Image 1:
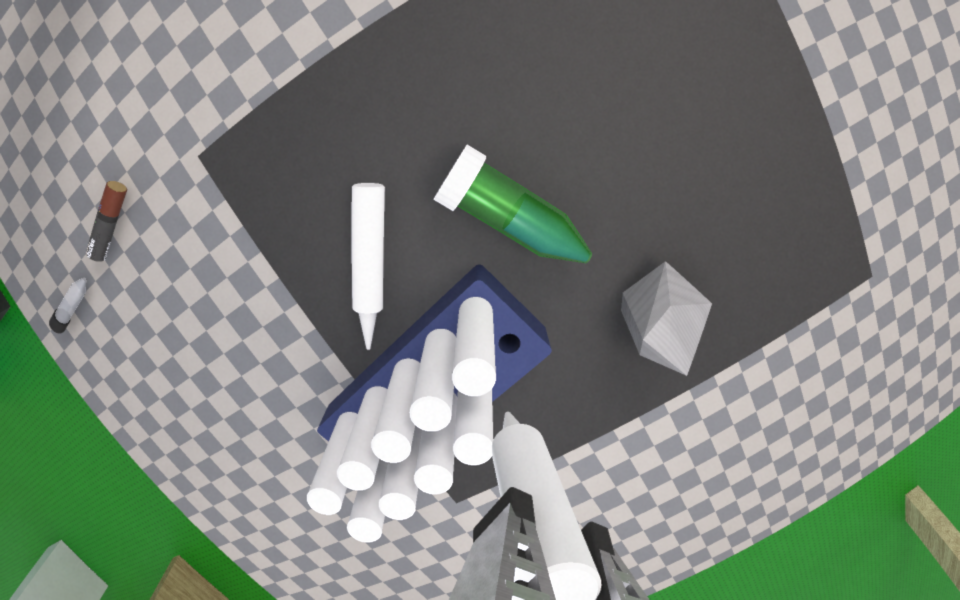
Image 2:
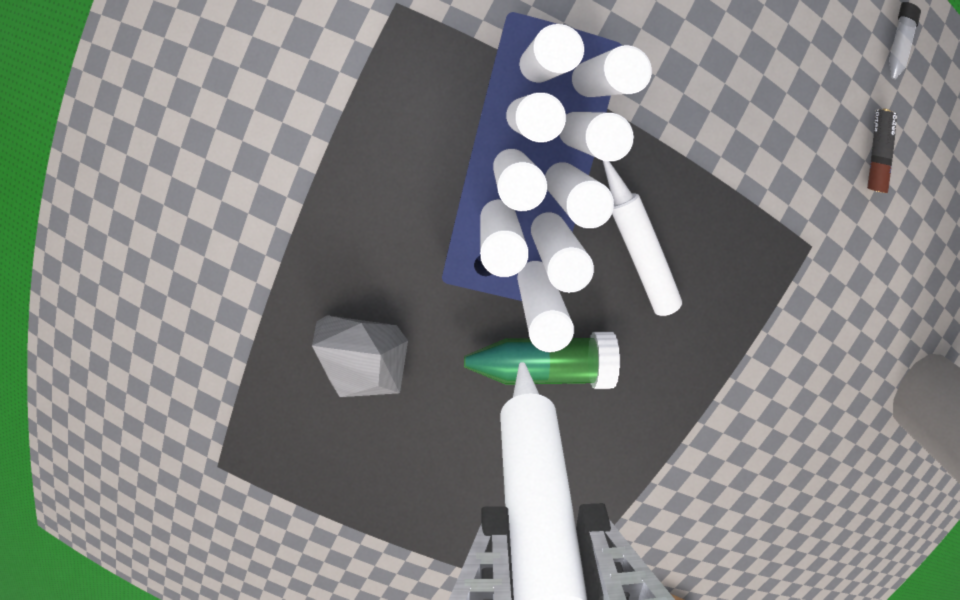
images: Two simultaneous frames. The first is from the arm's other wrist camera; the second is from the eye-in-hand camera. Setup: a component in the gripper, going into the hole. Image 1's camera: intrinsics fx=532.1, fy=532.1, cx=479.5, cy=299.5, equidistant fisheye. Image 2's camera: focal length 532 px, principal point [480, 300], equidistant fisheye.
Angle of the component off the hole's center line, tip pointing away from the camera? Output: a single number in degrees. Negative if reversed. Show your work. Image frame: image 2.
If it were straight, the component would be seen about 28° from end-on
It's seen about 37° from end-on
Its tail end leans 37 - 28 = 9° farther from the camera, so its tip points closer to the camera
So: -9

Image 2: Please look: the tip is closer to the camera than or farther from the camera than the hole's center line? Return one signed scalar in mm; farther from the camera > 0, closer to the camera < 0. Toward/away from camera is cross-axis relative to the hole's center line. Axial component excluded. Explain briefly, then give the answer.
Image 2: tip at [522, 364], hole at [485, 265]
Image 1: tip at [507, 414], hole at [509, 343]
Let g be the gap along the axis, d the offset away from image 2's camera, and s the offset to the right in image 2
s ≈ 10.4 mm
In image 2 it looks 33.9 mm out along the axis: 0.29 g + 0.96 d - 0.07 s = 33.9
In image 1 it looks 25.0 mm out along the axis: 0.44 g - 0.76 d - 0.48 s = 25.0
Solving: g = 85.7 mm, d = 10.2 mm
So: 10.2

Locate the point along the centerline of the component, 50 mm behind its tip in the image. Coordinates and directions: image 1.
[531, 490]

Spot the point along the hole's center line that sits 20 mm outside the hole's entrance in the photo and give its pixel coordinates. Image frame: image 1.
[511, 361]

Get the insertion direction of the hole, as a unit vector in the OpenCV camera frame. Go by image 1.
[0.00, -0.36, 0.93]

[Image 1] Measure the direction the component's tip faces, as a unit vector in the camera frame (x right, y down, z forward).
[-0.08, -0.22, 0.97]

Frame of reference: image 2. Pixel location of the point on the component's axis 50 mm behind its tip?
[535, 477]

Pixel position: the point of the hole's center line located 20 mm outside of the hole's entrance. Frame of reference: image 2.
[486, 277]

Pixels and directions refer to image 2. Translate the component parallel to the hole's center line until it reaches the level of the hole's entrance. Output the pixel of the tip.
[509, 283]

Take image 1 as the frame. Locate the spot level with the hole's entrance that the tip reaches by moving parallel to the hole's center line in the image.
[500, 318]

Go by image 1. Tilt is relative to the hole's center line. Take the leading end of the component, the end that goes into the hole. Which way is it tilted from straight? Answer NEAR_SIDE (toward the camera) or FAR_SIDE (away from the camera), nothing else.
FAR_SIDE

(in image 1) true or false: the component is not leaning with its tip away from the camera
false

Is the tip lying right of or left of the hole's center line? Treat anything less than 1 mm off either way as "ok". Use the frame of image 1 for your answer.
Left

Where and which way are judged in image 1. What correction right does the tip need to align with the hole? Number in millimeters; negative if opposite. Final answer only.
3.4
